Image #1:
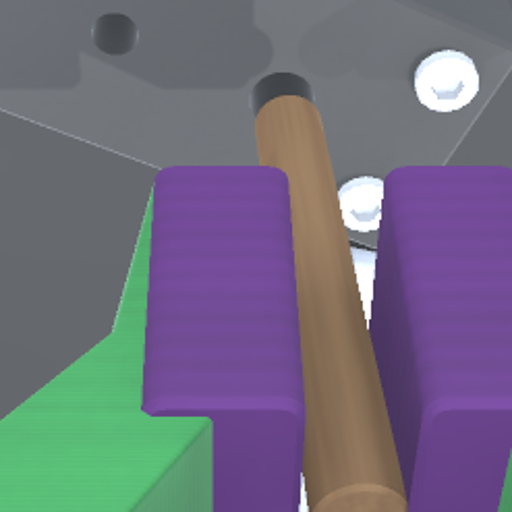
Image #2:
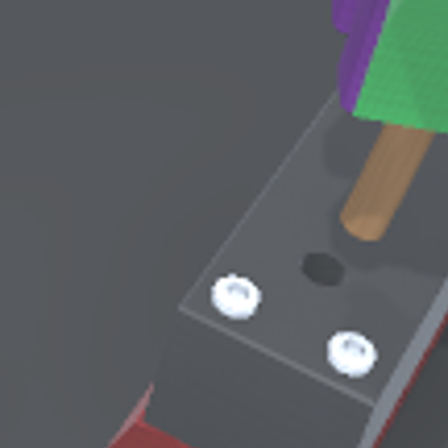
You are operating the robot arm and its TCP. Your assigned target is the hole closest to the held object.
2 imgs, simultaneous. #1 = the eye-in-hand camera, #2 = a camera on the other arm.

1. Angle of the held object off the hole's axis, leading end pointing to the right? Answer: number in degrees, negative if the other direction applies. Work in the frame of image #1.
-3

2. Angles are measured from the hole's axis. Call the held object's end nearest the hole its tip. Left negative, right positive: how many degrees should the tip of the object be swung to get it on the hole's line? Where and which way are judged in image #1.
3°

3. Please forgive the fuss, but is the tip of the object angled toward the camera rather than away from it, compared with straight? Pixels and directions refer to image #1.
No

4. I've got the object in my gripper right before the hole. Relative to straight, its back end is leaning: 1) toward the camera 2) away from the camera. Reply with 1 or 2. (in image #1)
1

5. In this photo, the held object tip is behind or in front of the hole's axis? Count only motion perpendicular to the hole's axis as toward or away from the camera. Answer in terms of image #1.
in front

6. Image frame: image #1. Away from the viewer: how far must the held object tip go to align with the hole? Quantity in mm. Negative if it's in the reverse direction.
3
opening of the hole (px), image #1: [282, 100]
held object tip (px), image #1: [287, 123]
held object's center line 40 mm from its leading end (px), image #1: [341, 417]
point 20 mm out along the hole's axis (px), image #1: [291, 227]
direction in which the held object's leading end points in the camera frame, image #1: [-0.04, -0.59, 0.81]
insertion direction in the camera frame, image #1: [0.00, -0.65, 0.76]
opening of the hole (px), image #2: [323, 269]
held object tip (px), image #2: [362, 224]
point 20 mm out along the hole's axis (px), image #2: [364, 150]
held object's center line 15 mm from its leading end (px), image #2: [404, 139]
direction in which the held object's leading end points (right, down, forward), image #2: [-0.32, 0.79, 0.53]
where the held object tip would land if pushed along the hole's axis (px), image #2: [344, 273]
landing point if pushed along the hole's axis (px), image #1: [283, 74]
